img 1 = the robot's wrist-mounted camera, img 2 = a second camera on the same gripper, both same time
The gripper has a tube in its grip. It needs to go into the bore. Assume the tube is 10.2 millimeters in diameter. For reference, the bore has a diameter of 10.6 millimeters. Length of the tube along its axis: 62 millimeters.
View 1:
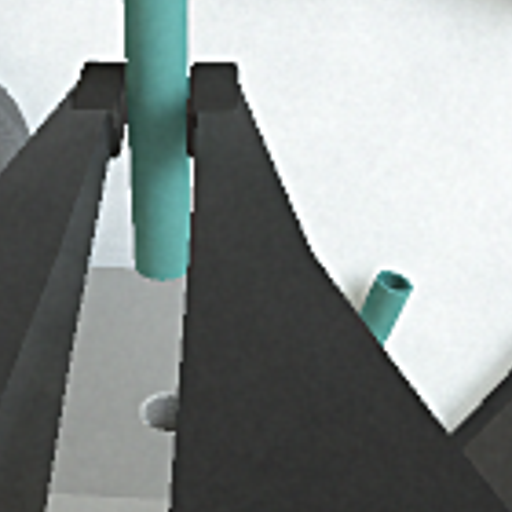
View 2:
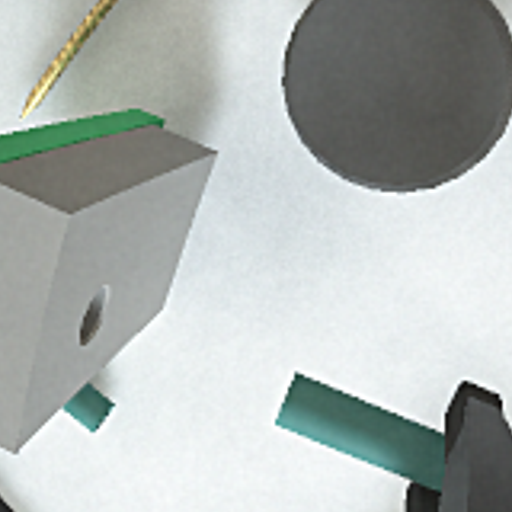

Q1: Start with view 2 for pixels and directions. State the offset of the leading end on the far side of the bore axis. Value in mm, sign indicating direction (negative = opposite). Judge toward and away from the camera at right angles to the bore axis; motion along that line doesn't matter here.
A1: 0
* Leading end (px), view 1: (162, 264)
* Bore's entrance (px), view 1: (169, 410)
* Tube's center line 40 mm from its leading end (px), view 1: (156, 62)
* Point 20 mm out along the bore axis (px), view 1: (166, 338)
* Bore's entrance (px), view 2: (95, 315)
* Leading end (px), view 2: (285, 398)
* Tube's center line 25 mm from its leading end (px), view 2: (414, 451)
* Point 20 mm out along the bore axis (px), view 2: (192, 359)
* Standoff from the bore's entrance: 38 mm
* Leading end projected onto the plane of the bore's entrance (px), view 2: (95, 314)
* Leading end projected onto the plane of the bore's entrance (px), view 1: (168, 410)
